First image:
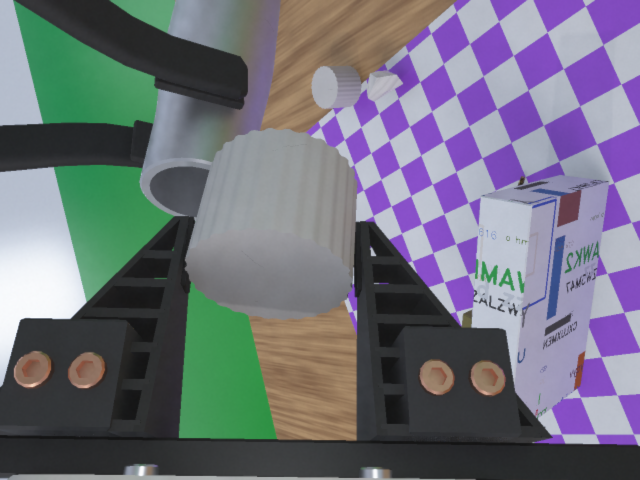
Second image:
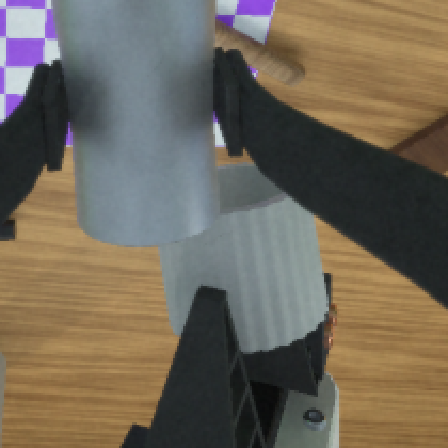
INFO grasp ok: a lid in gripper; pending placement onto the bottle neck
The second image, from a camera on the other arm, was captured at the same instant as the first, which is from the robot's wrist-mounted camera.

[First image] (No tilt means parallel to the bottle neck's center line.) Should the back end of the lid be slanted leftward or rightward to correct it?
It should be slanted rightward.
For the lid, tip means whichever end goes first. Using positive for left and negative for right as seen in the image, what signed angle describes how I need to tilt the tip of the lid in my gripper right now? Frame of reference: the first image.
4°
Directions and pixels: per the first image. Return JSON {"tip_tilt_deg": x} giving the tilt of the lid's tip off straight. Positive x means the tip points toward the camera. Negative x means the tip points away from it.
{"tip_tilt_deg": -6}
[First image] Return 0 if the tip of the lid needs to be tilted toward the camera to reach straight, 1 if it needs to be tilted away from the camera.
0
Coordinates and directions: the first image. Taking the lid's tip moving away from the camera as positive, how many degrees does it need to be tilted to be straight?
-6°
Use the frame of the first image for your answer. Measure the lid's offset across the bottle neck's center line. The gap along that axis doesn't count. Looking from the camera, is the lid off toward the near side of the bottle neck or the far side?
Near side
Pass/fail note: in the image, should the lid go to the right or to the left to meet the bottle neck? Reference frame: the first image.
To the left
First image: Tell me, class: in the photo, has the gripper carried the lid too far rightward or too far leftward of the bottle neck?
It has carried it too far rightward.
